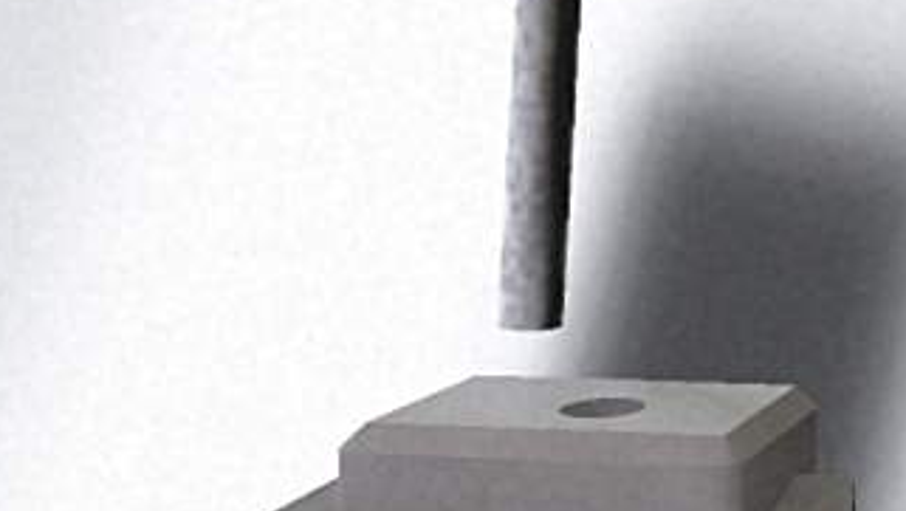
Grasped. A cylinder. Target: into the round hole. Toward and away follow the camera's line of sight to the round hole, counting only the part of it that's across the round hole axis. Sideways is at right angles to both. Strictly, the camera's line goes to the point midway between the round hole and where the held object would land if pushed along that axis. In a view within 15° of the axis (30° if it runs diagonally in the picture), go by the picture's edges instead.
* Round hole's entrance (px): [603, 407]
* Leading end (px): [529, 324]
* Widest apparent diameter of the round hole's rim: 88 px
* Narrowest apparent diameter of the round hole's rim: 19 px
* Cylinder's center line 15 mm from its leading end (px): [540, 147]
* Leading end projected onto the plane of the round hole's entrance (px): [529, 335]
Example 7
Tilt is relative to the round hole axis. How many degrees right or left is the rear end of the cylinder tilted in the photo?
2.7° right.
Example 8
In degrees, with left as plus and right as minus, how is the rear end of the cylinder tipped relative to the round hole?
-2.7°
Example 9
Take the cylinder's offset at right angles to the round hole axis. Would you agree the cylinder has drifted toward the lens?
No
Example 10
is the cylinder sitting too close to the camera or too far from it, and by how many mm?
too far from the camera, 27.7 mm
